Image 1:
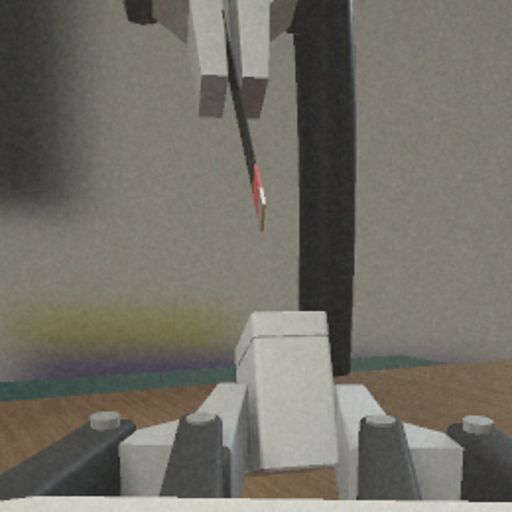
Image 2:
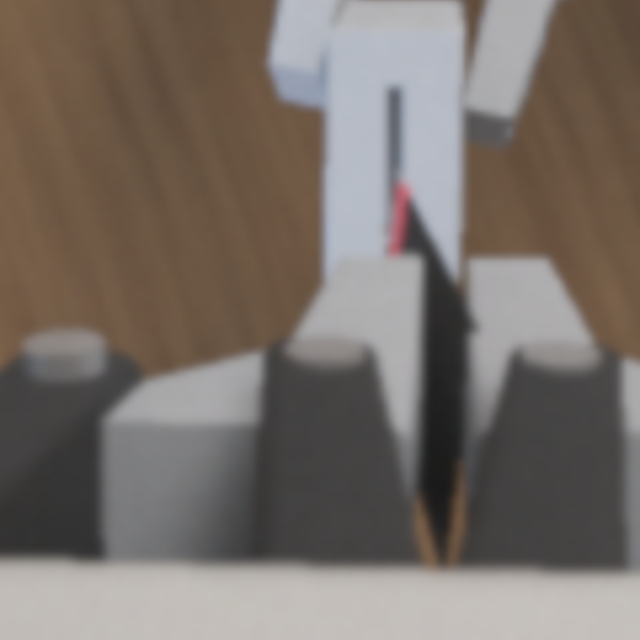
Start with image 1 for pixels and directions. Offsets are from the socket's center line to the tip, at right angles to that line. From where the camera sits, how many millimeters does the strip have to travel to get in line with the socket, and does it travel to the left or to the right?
1.0 mm, to the right
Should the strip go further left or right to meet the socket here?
right
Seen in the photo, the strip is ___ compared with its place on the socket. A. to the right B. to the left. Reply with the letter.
B
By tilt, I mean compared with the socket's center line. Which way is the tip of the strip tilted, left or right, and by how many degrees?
Right, 7 degrees
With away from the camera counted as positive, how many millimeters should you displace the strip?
-3.1 mm
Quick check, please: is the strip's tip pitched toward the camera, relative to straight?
No
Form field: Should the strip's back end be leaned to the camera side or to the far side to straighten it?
The back end should be leaned 2° to the far side.
